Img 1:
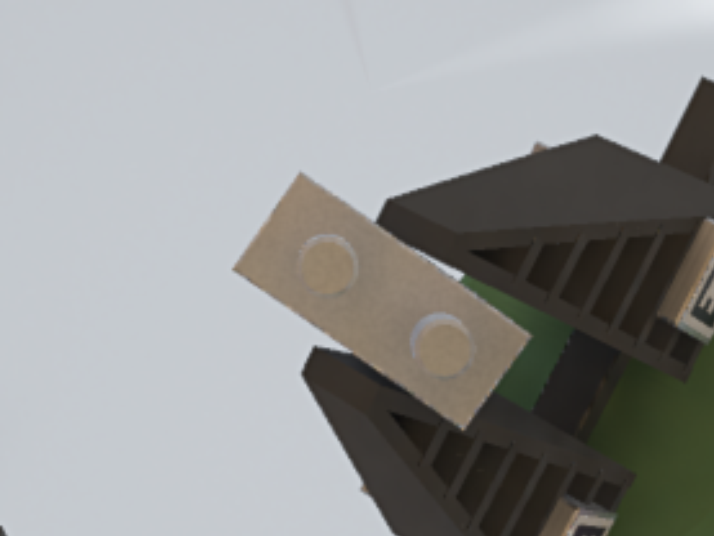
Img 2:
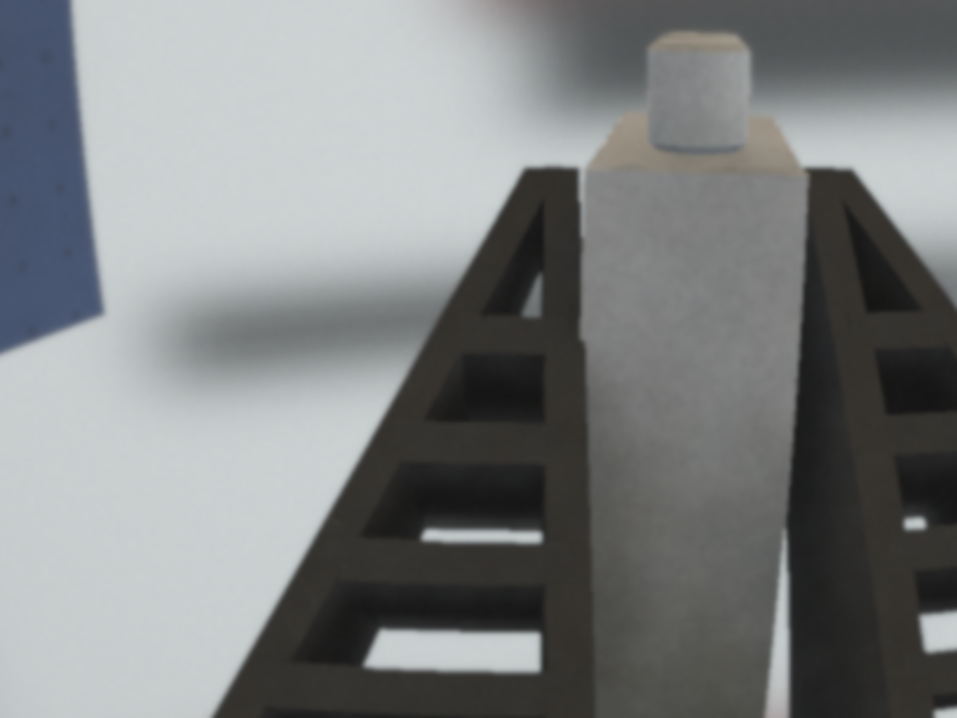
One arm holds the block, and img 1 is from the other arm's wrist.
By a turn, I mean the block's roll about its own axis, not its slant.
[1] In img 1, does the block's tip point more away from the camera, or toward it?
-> toward

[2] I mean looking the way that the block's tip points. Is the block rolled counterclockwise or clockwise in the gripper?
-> counterclockwise

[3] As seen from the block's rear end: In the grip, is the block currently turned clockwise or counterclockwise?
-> counterclockwise

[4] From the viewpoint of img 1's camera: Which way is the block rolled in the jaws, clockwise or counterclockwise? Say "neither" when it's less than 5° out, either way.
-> clockwise

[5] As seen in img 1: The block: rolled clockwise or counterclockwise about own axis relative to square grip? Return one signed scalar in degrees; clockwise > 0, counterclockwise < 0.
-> +8.9
